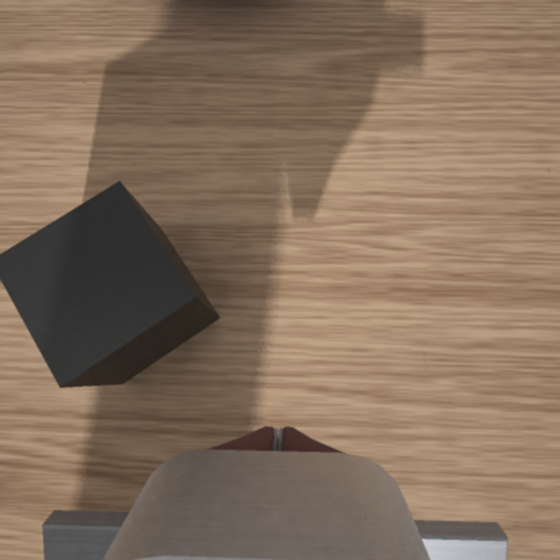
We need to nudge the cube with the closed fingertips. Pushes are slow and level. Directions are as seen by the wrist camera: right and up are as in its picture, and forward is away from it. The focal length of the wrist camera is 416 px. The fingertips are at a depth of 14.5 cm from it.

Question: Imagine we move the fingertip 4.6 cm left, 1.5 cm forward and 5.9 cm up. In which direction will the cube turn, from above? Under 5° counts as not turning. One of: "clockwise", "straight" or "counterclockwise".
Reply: counterclockwise
